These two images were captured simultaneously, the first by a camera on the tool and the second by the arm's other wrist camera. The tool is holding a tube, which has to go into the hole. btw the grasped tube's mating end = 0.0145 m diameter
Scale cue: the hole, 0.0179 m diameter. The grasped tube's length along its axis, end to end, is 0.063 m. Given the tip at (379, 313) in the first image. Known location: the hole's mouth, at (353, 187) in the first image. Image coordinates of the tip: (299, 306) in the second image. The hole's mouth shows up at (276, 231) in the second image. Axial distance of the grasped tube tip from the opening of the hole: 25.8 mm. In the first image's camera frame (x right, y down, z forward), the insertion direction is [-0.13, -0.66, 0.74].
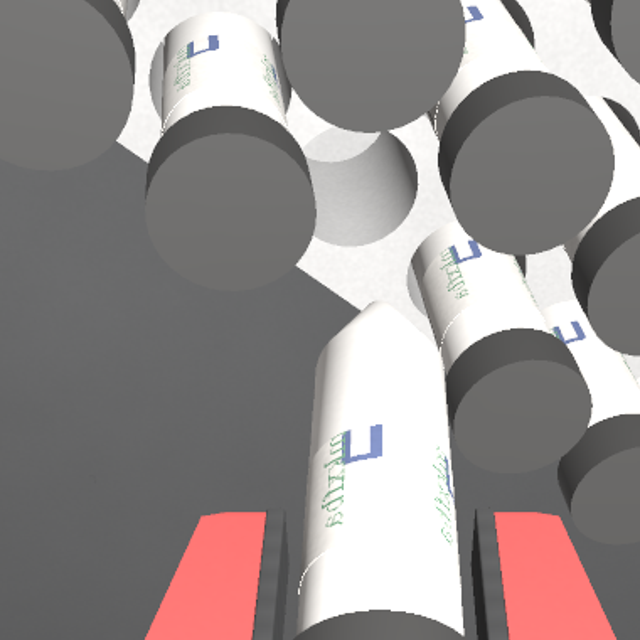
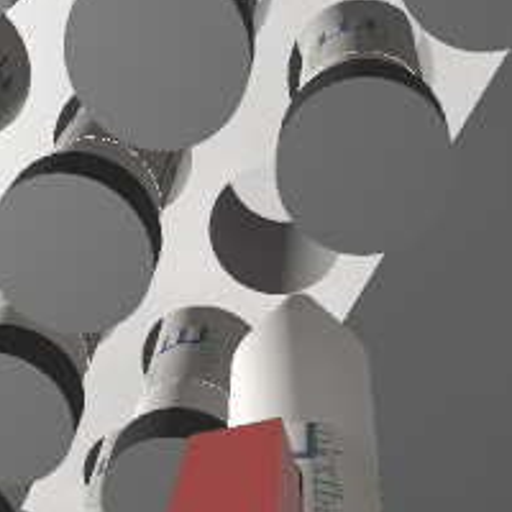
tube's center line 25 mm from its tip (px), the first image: (379, 443)
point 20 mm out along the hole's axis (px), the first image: (372, 259)
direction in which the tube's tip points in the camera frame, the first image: [0.01, -0.68, 0.74]
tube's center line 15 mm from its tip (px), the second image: (300, 383)
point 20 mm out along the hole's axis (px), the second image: (268, 293)
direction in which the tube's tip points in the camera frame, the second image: [0.01, -0.68, 0.74]
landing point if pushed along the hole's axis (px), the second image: (305, 224)
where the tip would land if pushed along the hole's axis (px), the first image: (354, 214)

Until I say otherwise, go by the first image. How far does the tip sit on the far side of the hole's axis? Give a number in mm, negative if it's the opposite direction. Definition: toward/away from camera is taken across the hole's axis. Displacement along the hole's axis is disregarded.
3.9

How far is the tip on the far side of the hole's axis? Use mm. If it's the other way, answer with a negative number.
3.9

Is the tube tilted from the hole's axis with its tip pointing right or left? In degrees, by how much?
8° right

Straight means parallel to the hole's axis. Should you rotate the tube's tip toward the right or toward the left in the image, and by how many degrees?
Toward the left, 8°
